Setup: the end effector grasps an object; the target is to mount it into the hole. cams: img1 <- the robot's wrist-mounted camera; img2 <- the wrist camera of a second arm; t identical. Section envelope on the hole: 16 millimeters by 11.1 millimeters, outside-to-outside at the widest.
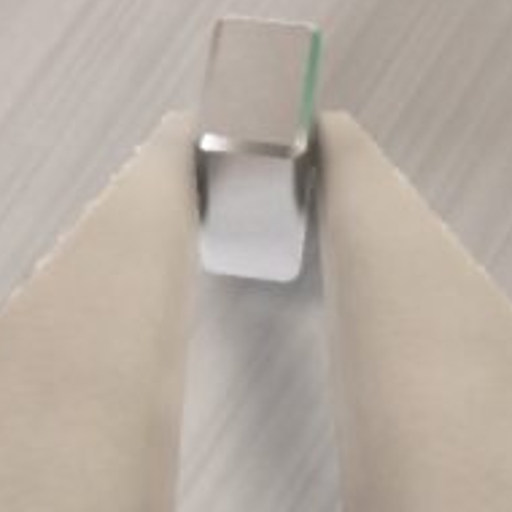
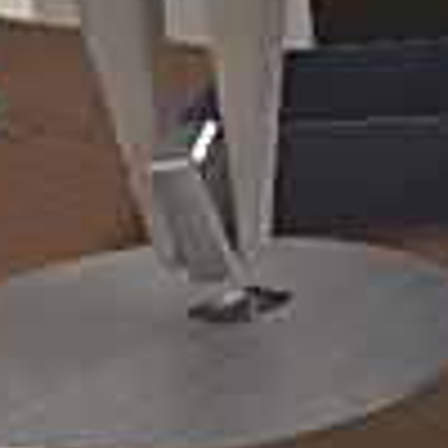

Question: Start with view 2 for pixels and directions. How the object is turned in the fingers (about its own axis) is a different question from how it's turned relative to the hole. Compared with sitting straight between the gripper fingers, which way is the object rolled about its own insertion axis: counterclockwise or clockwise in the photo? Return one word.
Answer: clockwise

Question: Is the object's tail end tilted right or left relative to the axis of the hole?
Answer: Left
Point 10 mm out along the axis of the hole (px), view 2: [235, 253]

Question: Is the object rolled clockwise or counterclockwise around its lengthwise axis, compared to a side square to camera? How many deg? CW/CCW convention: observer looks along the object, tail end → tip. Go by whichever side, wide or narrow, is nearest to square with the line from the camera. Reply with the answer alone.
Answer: 24 degrees clockwise
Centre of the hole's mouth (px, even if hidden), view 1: [236, 165]

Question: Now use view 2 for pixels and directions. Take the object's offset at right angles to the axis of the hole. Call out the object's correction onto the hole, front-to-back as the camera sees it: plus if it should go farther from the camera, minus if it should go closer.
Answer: -8 mm

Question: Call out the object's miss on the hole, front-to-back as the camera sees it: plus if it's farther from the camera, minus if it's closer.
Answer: +8 mm
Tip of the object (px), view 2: [224, 261]

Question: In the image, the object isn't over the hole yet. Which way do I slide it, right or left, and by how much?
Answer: Right, 2 mm

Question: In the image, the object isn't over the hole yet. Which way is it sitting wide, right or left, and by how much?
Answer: Left, 2 mm
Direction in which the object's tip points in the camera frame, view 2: [0.26, 0.78, 0.57]
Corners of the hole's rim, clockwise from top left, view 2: [189, 314], [248, 288], [292, 296], [234, 323]

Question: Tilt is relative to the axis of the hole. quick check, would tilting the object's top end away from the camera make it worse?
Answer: no

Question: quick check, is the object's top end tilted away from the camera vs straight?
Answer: no
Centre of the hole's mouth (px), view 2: [241, 305]
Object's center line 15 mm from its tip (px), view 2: [198, 192]

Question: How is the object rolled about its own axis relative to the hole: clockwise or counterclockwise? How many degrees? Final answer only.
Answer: 27 degrees counterclockwise
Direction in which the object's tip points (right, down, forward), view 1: [0.00, 0.63, 0.78]
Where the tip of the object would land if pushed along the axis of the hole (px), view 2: [227, 292]
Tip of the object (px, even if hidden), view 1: [258, 216]
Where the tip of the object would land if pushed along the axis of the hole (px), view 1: [268, 229]
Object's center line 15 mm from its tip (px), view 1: [258, 140]
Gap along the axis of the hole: 6 mm

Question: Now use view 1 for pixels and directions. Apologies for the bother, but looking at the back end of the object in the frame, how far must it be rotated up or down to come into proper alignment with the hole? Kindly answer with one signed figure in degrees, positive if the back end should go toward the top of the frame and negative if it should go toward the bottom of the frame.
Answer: -15°

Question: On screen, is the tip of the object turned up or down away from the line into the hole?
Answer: down

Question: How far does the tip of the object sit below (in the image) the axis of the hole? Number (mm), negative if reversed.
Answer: 8

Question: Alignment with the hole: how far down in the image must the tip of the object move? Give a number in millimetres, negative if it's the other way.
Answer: -8
